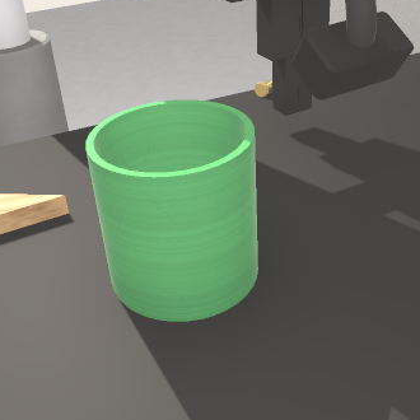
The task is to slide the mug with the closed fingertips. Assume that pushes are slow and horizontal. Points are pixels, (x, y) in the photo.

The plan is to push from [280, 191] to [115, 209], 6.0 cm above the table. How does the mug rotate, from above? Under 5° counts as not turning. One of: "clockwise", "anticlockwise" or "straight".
clockwise
